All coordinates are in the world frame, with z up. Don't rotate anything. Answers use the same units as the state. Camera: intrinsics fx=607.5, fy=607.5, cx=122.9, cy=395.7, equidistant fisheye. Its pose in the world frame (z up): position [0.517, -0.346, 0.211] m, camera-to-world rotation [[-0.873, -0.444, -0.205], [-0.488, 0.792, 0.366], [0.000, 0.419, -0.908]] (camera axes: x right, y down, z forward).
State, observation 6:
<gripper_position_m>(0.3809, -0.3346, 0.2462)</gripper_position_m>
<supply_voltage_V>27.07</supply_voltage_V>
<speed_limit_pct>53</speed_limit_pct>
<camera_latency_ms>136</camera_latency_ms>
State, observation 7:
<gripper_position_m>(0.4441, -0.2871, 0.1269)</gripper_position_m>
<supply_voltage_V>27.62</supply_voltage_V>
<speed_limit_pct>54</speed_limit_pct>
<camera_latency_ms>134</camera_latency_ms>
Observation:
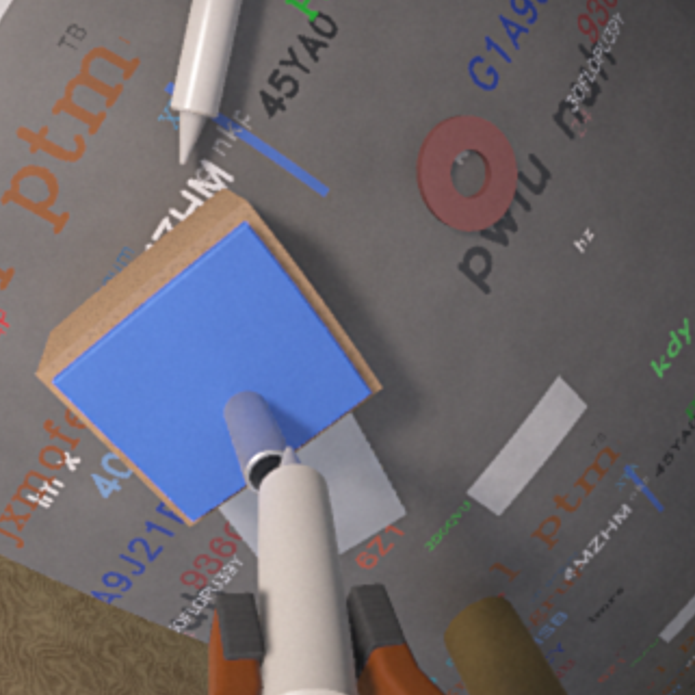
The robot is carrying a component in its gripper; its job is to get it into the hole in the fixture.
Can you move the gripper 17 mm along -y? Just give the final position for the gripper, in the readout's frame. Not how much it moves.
(0.4441, -0.3041, 0.1269)
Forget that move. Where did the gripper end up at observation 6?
(0.3809, -0.3346, 0.2462)
